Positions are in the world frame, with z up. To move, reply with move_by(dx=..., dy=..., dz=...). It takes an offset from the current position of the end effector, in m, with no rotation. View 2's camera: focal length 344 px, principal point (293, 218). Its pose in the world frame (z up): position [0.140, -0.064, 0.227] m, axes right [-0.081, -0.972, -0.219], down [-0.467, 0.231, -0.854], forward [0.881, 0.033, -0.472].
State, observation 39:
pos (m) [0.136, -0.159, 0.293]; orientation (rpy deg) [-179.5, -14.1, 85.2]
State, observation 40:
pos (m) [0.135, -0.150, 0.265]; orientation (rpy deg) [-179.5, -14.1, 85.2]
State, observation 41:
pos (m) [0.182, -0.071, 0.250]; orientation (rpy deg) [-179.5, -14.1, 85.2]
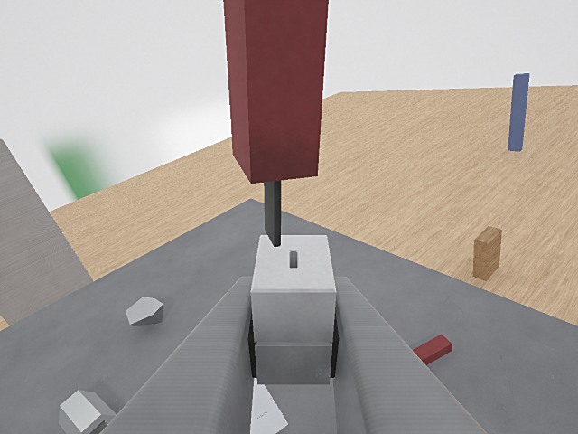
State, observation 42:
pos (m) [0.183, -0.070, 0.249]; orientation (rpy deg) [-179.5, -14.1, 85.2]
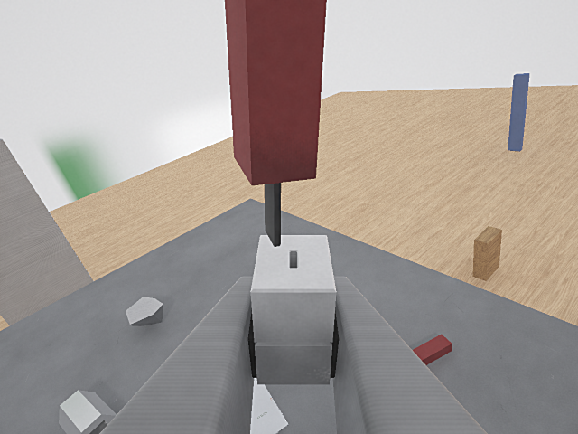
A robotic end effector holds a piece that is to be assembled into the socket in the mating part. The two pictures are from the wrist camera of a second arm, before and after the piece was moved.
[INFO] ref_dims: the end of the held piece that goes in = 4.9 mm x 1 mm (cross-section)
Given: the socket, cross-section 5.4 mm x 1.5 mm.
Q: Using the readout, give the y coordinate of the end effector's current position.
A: -0.070 m
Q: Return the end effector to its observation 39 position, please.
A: move_by(dx=-0.047, dy=-0.089, dz=0.044)
